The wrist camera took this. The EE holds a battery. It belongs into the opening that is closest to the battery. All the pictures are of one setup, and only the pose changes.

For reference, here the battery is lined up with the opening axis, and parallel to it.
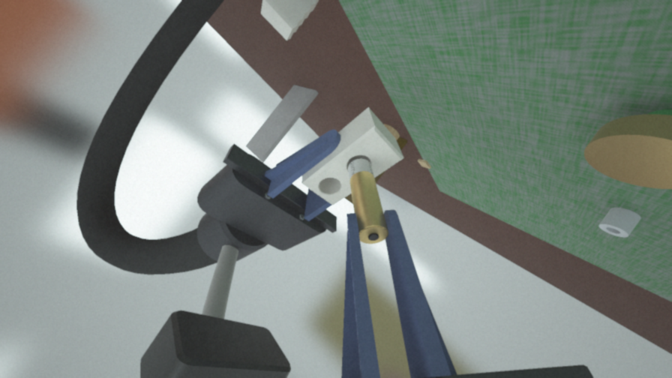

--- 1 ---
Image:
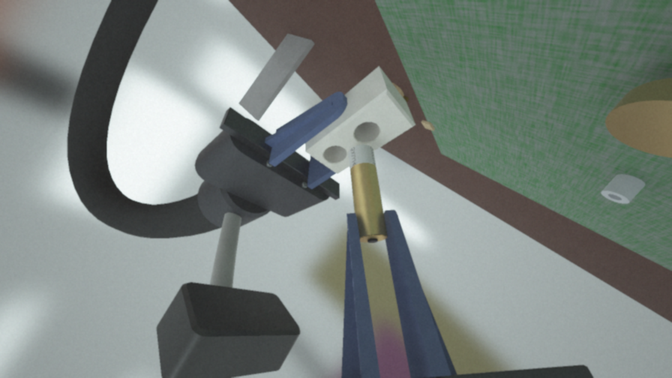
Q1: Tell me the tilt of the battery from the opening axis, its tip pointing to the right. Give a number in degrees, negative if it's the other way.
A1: 2

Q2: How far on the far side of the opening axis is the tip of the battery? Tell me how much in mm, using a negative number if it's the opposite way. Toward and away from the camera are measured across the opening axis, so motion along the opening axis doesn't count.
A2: 3.7
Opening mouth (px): (367, 133)
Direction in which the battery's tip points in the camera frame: [-0.07, -0.89, 0.45]

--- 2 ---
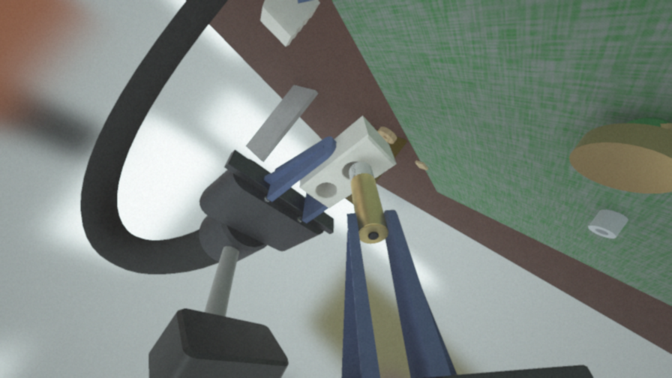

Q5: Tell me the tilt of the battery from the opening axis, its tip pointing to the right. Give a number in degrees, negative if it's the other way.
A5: 0

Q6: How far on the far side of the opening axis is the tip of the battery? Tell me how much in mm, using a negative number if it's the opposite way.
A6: -4.1
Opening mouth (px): (353, 171)
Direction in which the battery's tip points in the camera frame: [-0.04, -0.64, 0.77]

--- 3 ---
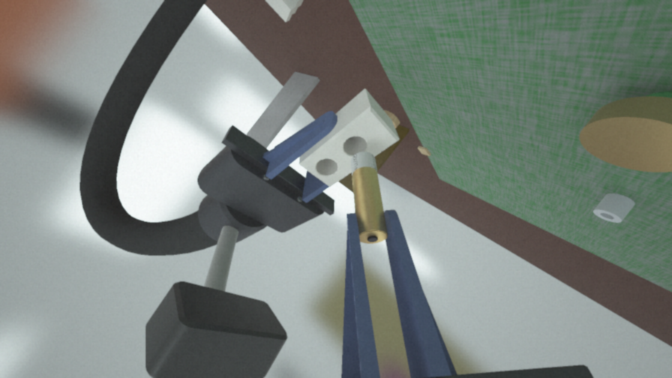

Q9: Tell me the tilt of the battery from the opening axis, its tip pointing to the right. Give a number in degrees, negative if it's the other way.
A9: 3

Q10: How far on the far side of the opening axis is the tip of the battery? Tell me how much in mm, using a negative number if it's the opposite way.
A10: 1.3
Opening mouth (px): (355, 146)
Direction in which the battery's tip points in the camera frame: [-0.02, -0.79, 0.61]
